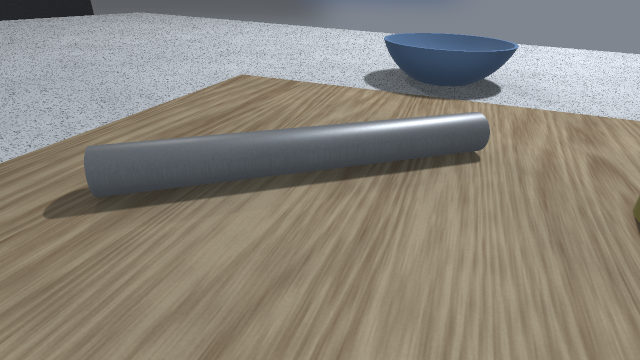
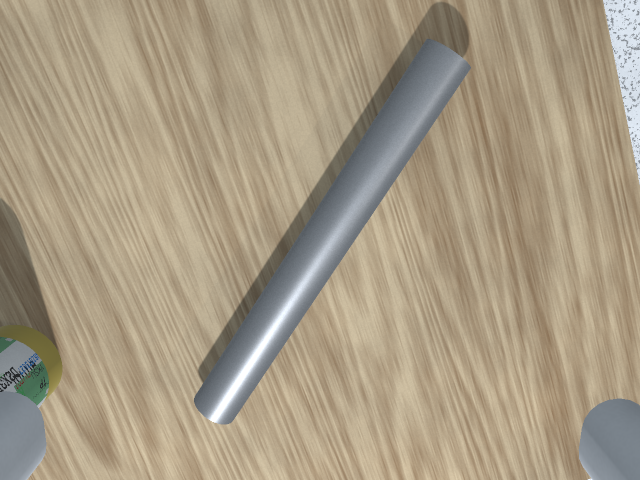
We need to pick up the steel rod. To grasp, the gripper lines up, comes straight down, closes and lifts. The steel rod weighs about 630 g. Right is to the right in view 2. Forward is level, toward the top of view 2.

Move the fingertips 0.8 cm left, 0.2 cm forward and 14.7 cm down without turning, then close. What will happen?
It slips out of the fingers as they lift.

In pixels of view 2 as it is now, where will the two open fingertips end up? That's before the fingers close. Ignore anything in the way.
[178, 243] and [416, 246]
